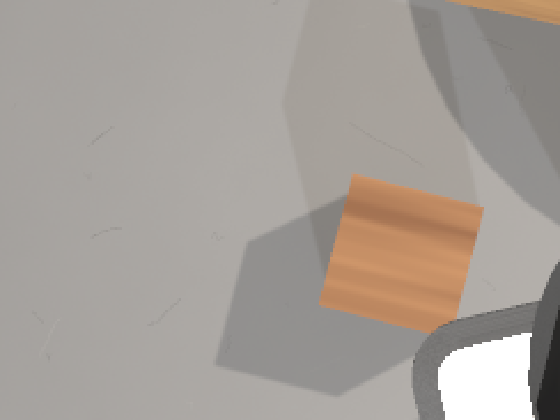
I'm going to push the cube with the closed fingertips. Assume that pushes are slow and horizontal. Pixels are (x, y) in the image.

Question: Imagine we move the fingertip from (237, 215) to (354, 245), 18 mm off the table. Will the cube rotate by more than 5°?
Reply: No
